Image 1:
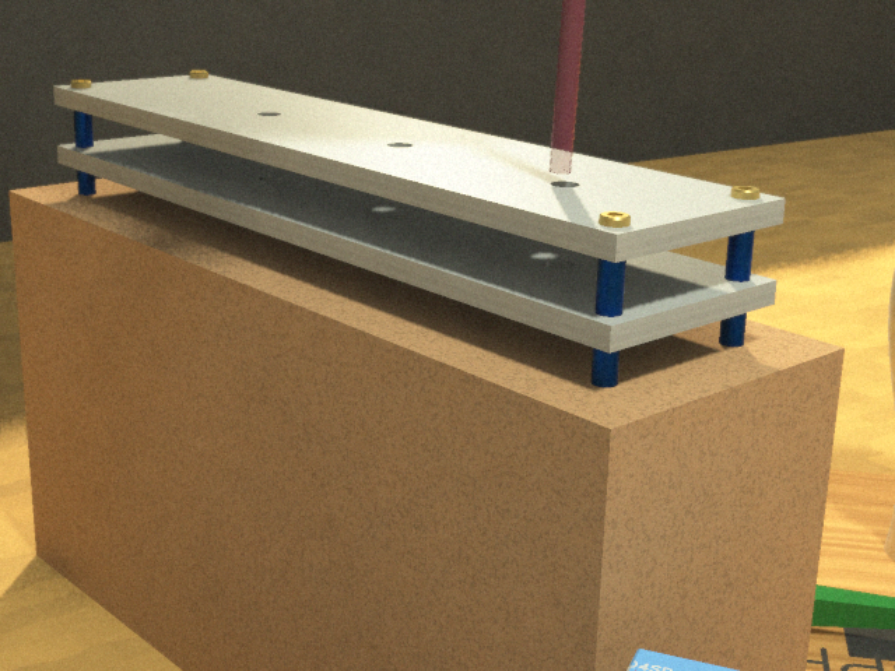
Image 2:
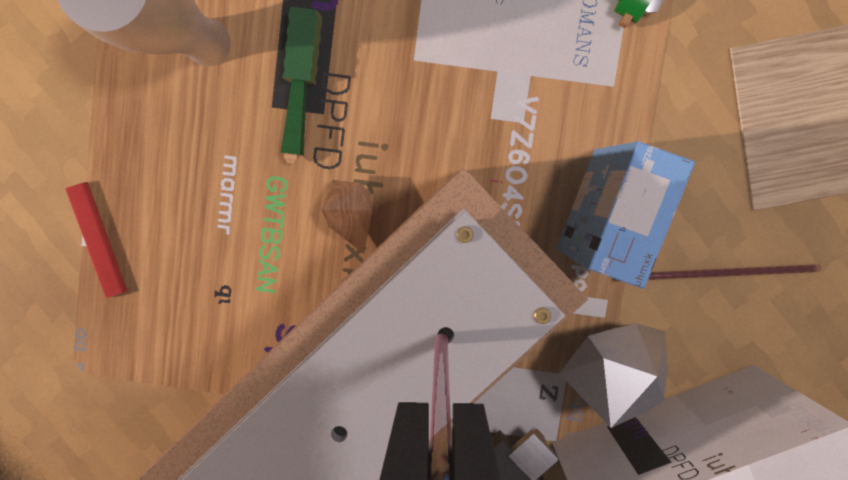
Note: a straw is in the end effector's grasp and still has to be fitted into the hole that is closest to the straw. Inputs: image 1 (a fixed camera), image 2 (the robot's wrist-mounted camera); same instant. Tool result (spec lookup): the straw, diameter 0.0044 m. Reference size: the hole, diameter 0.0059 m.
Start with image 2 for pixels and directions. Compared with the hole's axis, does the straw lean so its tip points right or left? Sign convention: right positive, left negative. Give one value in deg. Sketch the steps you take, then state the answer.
Tip at [441, 340]
50 mm back along its center line: [441, 386]
If it were straight, that would be at [440, 392]
The difference has a component of 0.3 px right
At about 3.92 px/mm, that's 0.3 / 3.92 = 0.1 mm
Its tail end leans asin(0.1 / 50) = 0° that way
Final answer: 0
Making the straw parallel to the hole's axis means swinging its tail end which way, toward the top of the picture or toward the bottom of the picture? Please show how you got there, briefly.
Tip at [441, 340]
50 mm back along its center line: [441, 386]
If it were straight, that would be at [440, 392]
The difference has a component of 5.8 px toward the top of the picture
At about 3.8 px/mm, that's 5.8 / 3.8 = 1.5 mm
Its tail end leans asin(1.5 / 50) = 2° that way, so its tip points toward the bottom of the picture
Final answer: Down
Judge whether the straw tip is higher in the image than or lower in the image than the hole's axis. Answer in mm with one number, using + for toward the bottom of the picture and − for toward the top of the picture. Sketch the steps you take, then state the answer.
Tip at [441, 340], hole at [445, 335]
Gap along the axis ≈ 2.2 mm
Pushed straight in, it lands at [441, 338]
Its miss has a component of 3.0 px toward the bottom of the picture
Scale that way ≈ 2.87 px/mm
Offset = 3.0 / 2.87 = 1.0 mm
Final answer: 1.0
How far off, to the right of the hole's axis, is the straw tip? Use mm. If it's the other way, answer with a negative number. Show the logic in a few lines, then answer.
Tip at [441, 340], hole at [445, 335]
Gap along the axis ≈ 2.2 mm
Pushed straight in, it lands at [441, 338]
Its miss has a component of 4.3 px left
Scale that way ≈ 2.94 px/mm
Offset = 4.3 / 2.94 = 1.5 mm
Final answer: -1.5
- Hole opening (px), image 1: [564, 184]
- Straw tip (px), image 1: [559, 171]
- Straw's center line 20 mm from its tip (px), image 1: [568, 71]
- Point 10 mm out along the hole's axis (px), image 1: [567, 134]
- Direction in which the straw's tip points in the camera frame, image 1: [-0.06, 0.95, 0.31]
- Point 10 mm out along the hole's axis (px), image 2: [445, 343]
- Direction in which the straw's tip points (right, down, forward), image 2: [0.03, -0.07, 1.00]
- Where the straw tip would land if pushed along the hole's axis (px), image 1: [559, 182]
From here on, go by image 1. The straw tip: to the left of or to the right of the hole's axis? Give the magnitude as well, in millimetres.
1.1 mm left
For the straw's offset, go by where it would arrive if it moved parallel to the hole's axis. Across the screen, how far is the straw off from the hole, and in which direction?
1.1 mm to the left
